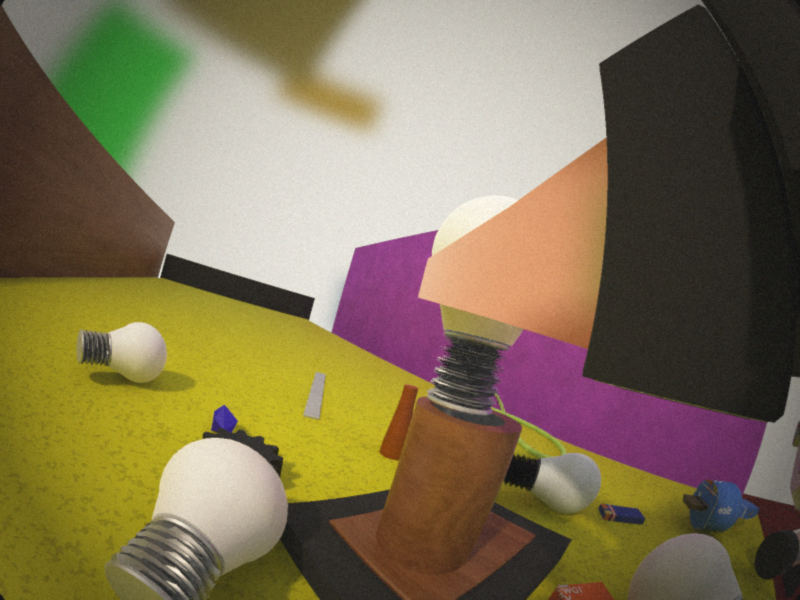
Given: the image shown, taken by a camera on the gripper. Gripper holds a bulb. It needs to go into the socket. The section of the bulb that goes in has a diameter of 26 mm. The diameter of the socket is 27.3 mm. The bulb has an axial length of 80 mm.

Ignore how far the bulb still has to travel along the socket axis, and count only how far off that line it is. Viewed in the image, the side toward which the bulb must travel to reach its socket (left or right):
Right
